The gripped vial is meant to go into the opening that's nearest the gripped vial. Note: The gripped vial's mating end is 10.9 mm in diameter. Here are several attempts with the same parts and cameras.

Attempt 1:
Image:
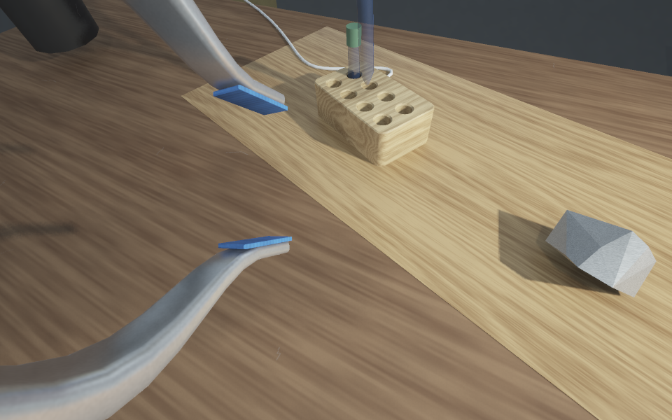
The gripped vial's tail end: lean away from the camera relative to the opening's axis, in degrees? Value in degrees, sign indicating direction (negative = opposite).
7
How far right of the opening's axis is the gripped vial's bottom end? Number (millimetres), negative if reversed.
1
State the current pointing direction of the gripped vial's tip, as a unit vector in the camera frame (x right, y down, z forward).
[0.10, 0.70, 0.70]

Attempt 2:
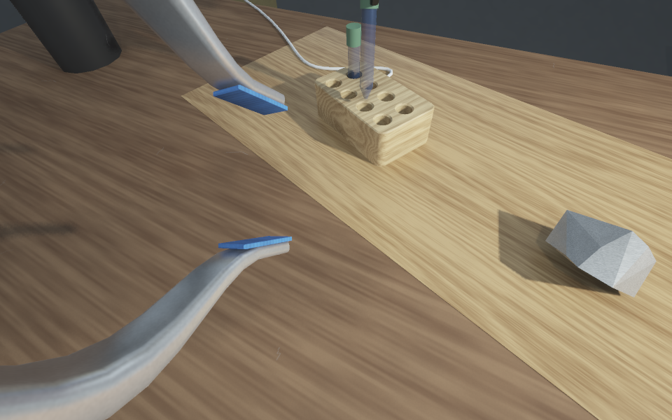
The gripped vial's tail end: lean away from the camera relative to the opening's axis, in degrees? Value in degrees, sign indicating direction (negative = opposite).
18
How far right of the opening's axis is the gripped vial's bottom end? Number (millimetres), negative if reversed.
1
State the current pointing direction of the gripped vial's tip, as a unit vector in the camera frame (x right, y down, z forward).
[0.01, 0.83, 0.56]

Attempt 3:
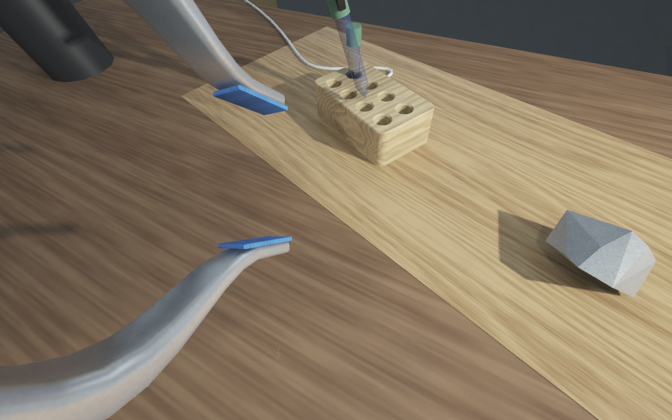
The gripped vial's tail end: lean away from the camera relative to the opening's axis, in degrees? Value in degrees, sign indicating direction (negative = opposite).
4
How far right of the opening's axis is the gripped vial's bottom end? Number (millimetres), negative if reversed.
0
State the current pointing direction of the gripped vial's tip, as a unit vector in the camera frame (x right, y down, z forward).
[0.33, 0.64, 0.69]

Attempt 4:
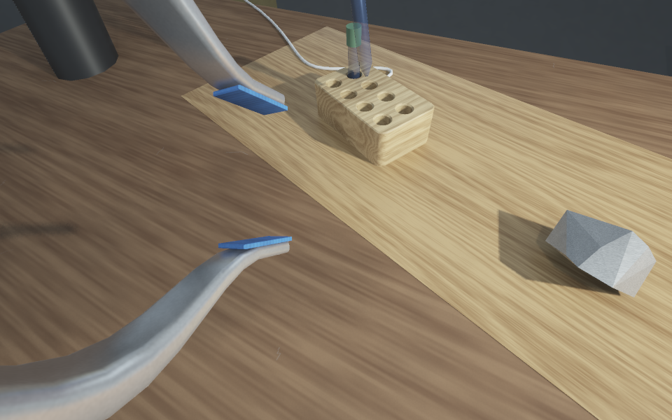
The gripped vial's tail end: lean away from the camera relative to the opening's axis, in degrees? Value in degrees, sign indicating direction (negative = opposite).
19
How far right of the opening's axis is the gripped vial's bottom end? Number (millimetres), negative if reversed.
1
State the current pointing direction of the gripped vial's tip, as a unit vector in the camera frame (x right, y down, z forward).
[0.17, 0.83, 0.53]

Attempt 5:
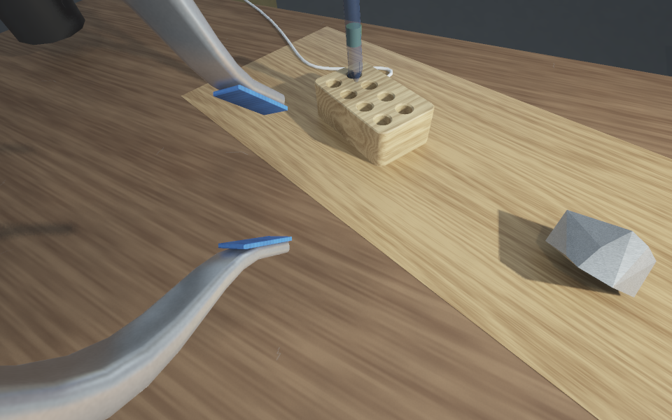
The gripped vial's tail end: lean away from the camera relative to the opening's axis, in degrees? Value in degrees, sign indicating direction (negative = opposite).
5
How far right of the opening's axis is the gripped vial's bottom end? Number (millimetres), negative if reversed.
-7
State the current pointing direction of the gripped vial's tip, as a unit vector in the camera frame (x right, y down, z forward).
[0.11, 0.68, 0.72]

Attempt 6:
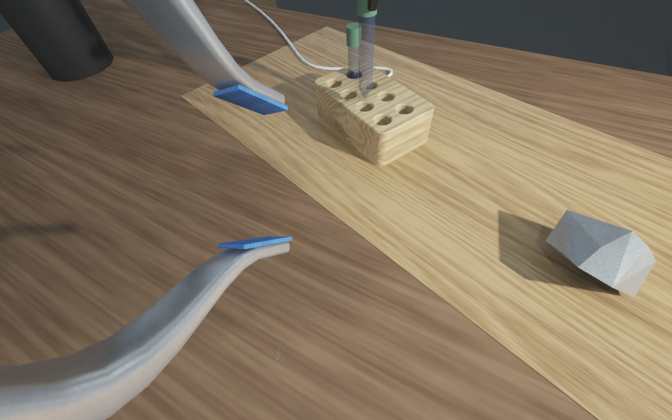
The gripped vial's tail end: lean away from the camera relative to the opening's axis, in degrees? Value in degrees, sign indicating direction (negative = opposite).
0
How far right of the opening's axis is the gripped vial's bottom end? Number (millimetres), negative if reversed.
0
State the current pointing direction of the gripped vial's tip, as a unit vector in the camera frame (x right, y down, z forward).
[0.05, 0.61, 0.79]

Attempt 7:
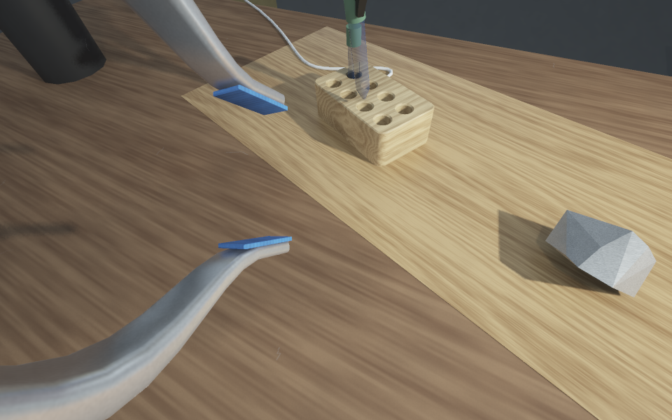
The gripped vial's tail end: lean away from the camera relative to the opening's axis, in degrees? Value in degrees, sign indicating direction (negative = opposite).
-4
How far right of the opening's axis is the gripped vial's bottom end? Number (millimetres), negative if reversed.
-1
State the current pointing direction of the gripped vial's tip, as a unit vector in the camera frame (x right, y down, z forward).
[0.16, 0.55, 0.82]
